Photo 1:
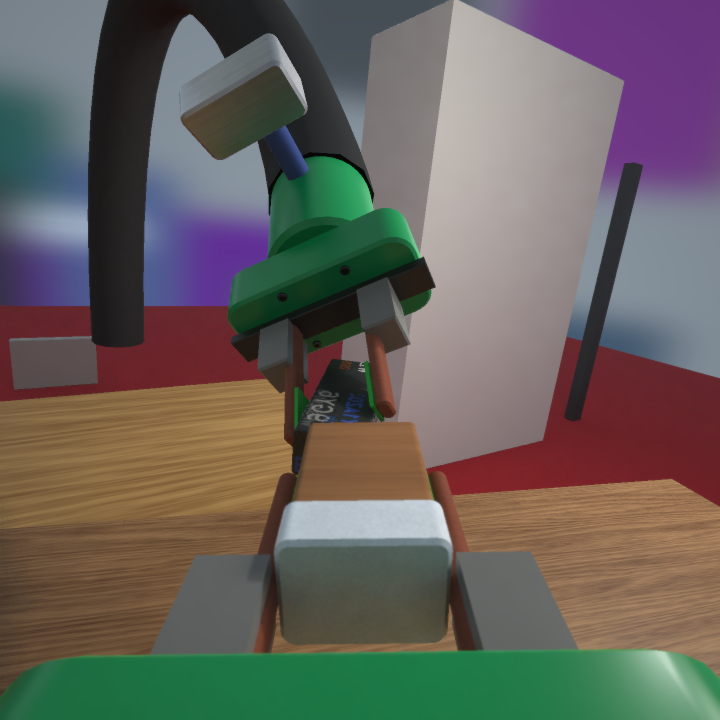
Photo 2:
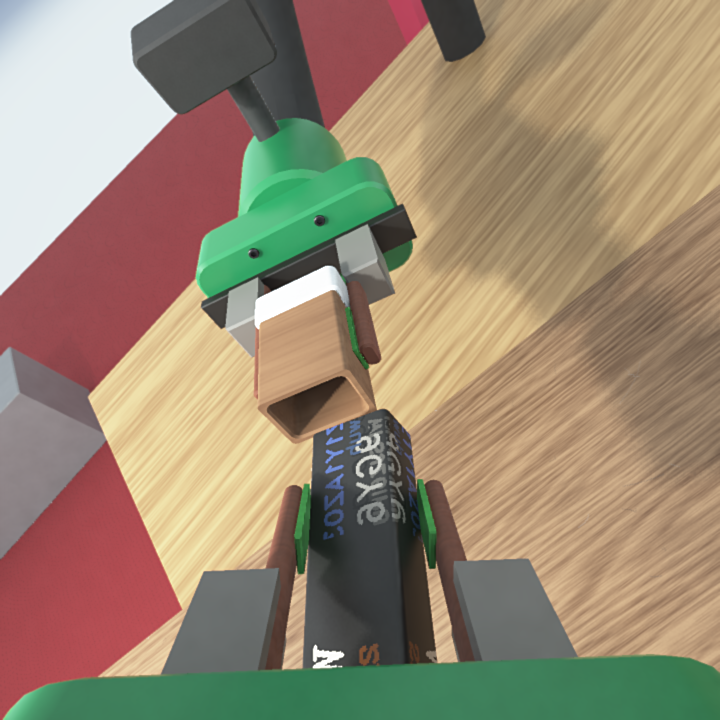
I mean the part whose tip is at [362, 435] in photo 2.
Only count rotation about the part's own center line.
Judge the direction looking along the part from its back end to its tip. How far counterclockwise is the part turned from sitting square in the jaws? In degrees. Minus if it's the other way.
29
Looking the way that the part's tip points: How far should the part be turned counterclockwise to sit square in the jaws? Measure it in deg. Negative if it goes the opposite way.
-29
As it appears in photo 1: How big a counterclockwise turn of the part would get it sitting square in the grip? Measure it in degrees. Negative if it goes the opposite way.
29
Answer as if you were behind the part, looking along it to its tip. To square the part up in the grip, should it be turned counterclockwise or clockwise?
clockwise
